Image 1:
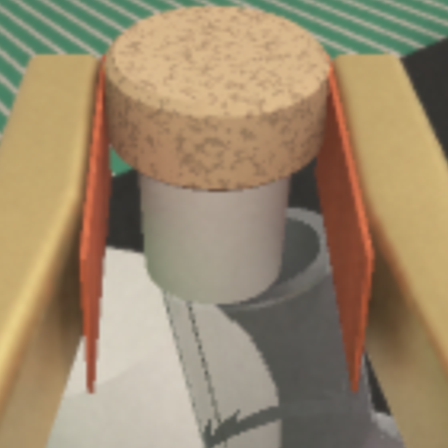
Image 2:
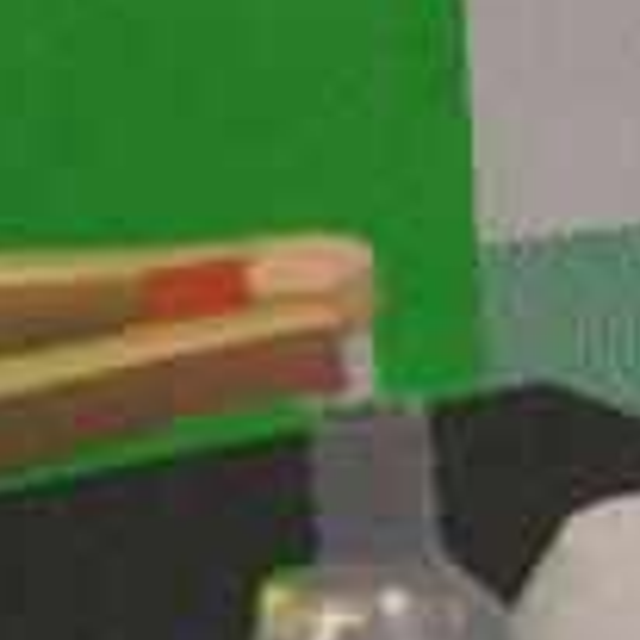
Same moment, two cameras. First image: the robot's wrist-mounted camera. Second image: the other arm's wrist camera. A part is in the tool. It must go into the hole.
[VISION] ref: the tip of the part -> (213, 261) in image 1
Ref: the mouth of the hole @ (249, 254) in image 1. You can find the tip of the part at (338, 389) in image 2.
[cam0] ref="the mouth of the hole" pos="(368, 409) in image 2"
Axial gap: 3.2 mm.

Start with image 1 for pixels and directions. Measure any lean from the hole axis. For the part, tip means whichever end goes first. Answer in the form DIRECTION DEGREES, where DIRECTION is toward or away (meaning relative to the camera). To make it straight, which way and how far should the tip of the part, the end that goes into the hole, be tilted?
toward 8

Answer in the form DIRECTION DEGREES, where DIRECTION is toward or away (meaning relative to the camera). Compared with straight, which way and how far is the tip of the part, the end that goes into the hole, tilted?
away 8

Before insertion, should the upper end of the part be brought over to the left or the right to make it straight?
left

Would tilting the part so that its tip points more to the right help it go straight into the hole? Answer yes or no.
yes

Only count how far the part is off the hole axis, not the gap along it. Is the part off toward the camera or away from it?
toward

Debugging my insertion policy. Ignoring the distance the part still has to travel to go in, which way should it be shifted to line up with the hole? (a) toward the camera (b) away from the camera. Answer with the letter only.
b

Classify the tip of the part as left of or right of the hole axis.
left
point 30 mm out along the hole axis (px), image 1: (200, 33)
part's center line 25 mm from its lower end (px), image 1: (216, 79)
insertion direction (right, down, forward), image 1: [0.21, 0.91, 0.36]
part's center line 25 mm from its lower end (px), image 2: (312, 276)
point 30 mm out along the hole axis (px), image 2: (355, 259)
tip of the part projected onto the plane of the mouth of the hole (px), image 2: (339, 405)
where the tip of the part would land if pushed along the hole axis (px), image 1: (218, 283)

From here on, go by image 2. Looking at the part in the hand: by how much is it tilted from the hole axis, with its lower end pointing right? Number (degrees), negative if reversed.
7

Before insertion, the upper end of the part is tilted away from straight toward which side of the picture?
Left

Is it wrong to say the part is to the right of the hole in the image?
Yes

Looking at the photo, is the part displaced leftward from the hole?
Yes
